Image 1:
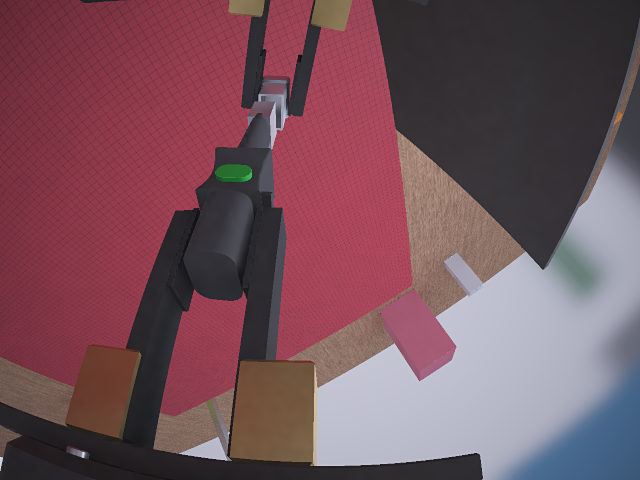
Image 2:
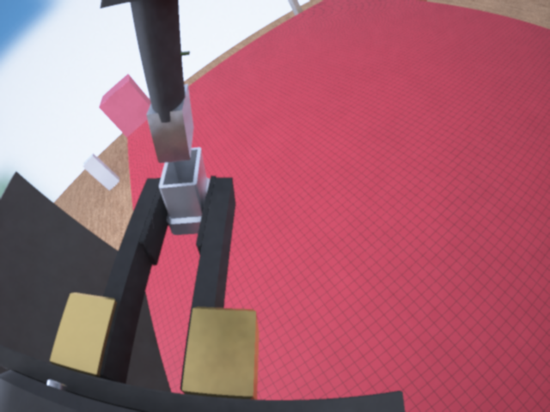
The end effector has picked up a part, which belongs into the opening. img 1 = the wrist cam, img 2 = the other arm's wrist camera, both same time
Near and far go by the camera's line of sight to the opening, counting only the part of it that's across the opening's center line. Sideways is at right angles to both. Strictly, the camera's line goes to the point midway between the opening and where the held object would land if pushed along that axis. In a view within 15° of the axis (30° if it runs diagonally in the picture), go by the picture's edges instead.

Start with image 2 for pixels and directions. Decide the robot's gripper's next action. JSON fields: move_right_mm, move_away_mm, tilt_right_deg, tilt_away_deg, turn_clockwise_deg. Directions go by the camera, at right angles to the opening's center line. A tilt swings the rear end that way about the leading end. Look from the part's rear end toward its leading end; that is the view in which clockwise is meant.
{"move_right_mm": -0.5, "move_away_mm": 2.7, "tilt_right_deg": -2, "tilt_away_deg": 0, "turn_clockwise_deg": 3}
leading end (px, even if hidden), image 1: (266, 117)
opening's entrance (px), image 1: (271, 112)
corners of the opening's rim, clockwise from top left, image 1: (261, 96), (281, 96), (280, 128), (261, 127)
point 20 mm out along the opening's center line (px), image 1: (265, 131)
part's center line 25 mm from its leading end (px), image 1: (256, 143)
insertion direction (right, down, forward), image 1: [0.01, -0.73, 0.68]
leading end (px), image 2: (177, 145)
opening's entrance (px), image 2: (181, 166)
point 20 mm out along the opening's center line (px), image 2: (169, 115)
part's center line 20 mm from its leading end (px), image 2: (167, 88)
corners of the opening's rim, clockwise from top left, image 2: (170, 152), (197, 149), (193, 182), (162, 185)
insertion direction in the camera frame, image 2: [0.00, 0.69, 0.73]
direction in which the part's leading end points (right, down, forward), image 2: [-0.03, 0.69, 0.72]
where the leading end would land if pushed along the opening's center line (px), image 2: (183, 170)
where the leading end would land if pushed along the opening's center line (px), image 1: (268, 108)
